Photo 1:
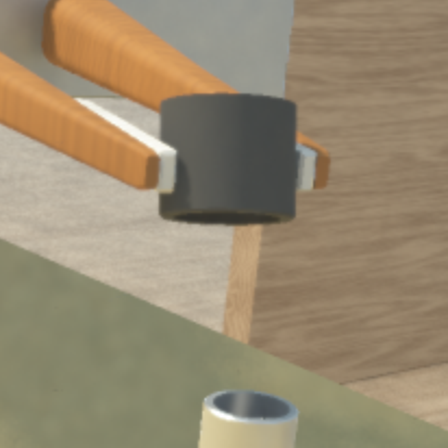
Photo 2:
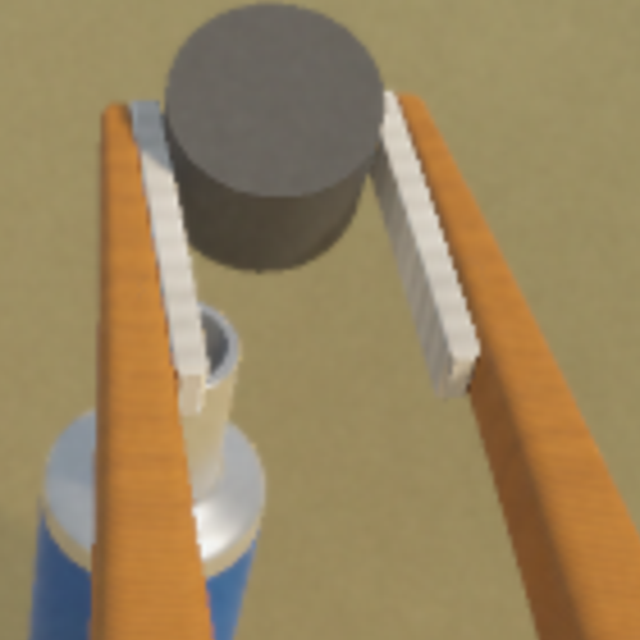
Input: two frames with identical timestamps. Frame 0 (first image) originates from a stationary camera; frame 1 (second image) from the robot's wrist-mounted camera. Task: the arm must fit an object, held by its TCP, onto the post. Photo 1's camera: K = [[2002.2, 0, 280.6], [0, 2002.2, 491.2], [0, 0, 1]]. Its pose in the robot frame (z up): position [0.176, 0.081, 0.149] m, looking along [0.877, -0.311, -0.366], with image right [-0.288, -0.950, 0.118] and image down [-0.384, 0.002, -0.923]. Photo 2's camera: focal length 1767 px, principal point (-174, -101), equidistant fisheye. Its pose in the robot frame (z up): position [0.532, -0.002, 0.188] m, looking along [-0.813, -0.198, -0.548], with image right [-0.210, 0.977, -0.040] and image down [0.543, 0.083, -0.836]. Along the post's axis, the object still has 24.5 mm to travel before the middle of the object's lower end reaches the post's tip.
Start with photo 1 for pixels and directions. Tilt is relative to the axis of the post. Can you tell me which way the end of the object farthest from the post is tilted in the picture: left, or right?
Left
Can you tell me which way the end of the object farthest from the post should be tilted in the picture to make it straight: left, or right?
Right
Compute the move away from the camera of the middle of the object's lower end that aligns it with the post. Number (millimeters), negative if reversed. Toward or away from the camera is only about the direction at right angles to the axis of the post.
-1
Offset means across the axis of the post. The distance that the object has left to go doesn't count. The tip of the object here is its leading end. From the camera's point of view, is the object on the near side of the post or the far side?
The far side.
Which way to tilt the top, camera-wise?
Toward the camera.
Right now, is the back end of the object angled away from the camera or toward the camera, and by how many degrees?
Away from the camera, 20.3 degrees
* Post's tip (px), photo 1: (251, 405)
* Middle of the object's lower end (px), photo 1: (227, 218)
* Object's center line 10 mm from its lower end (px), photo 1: (228, 140)
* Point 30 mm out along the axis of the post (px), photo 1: (278, 184)
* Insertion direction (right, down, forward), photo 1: [-0.12, 0.92, 0.37]
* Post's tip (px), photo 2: (174, 342)
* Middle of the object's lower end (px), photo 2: (259, 180)
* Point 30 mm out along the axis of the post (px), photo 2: (205, 104)
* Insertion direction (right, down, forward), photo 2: [0.04, 0.84, 0.55]
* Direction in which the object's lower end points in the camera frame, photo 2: [0.12, 0.59, 0.80]
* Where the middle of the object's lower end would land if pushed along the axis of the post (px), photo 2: (228, 370)
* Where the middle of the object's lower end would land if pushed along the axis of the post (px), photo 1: (207, 397)
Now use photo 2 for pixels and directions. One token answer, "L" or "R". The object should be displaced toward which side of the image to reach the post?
L
